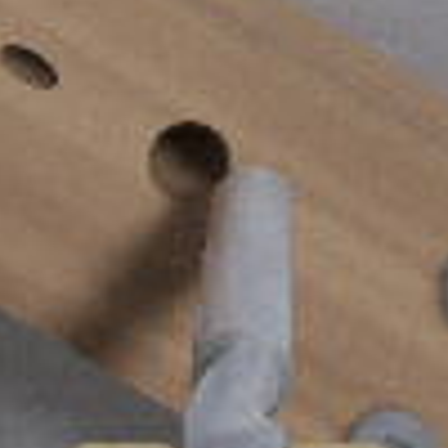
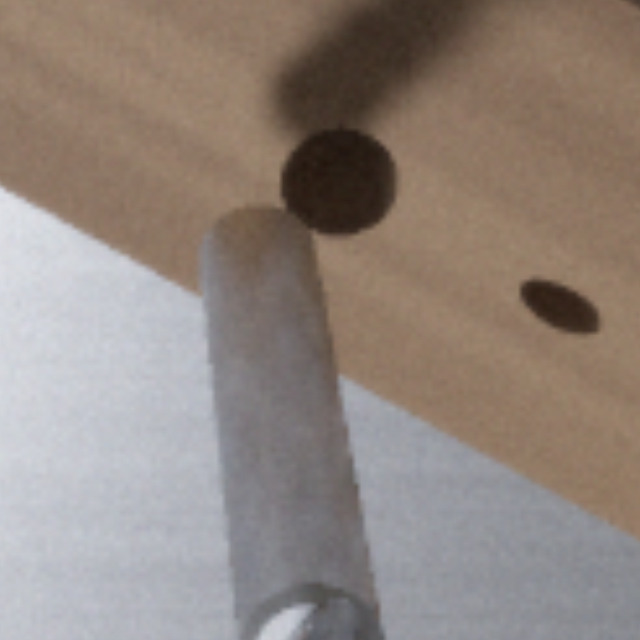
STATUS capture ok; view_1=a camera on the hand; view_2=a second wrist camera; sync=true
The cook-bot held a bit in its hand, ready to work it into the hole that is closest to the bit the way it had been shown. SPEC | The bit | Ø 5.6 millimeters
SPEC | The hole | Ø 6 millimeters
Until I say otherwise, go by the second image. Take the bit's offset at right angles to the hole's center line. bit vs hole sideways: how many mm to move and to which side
4.4 mm, right
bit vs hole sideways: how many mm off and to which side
4.4 mm, left
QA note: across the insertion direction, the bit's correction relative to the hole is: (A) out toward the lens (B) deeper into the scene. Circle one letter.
B
